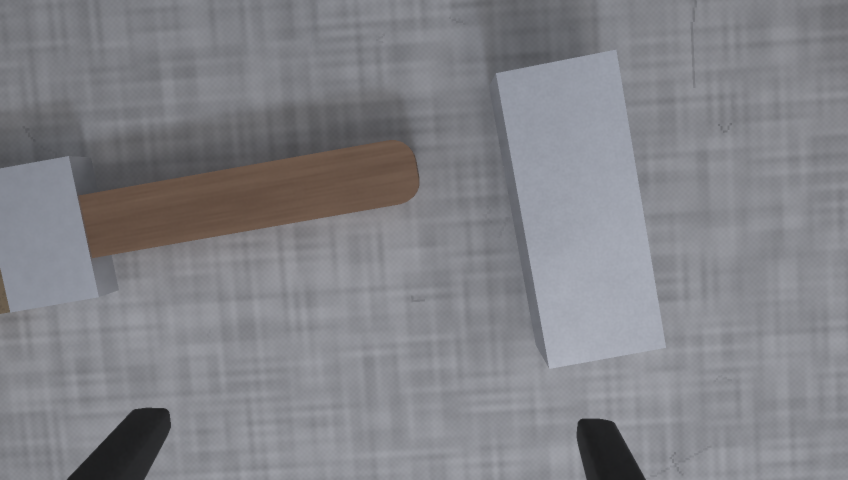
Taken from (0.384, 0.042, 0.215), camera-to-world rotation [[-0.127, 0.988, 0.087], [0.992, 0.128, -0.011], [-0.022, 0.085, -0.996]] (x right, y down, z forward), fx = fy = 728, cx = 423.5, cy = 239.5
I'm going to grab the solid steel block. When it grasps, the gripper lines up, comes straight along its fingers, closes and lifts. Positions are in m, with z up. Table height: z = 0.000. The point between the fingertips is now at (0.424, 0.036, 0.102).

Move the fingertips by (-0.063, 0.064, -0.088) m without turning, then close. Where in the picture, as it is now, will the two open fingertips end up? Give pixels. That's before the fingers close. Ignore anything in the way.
(541, 121) and (782, 125)

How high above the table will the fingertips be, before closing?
0.013 m

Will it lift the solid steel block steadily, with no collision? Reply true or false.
false
